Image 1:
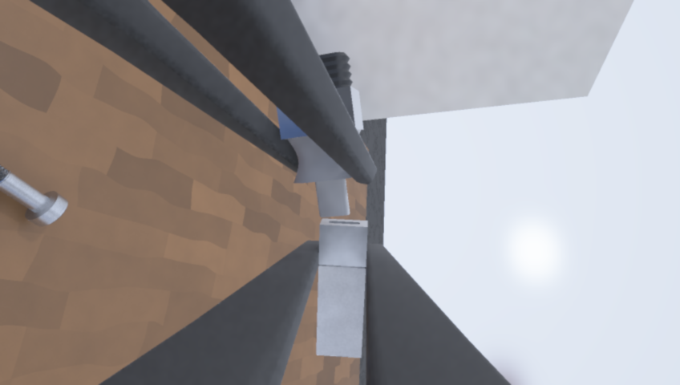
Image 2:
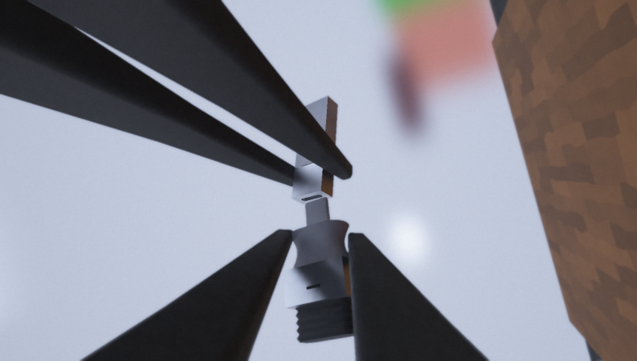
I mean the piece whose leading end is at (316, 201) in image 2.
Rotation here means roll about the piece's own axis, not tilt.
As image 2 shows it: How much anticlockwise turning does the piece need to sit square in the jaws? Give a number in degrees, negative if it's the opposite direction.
-29

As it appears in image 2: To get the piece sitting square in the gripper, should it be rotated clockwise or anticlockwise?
clockwise

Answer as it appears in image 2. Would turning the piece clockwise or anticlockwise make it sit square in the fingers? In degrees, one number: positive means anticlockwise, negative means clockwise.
-29
